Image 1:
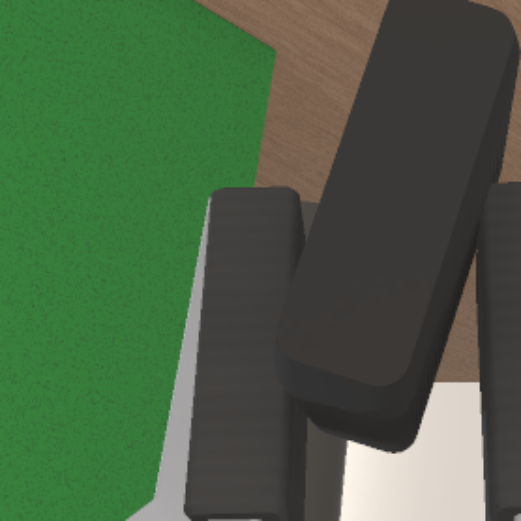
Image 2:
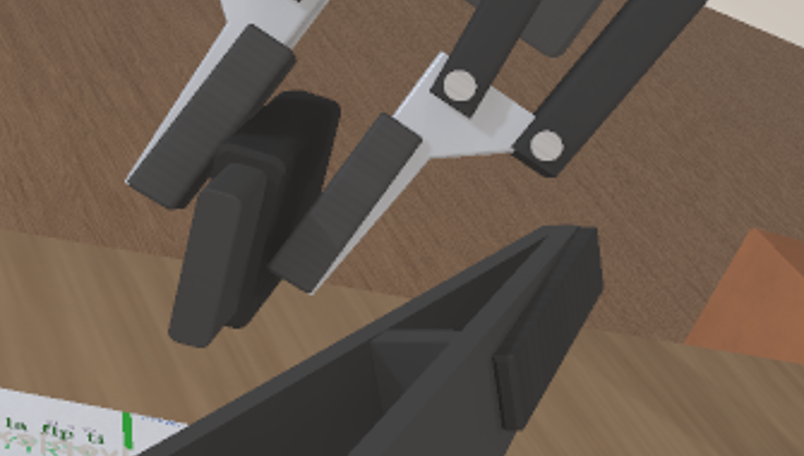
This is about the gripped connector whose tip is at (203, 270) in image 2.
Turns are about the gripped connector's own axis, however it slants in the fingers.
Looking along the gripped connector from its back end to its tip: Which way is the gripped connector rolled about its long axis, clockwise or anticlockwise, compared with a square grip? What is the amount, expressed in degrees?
19° clockwise

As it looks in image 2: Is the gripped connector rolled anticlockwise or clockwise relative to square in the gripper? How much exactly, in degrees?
19° anticlockwise
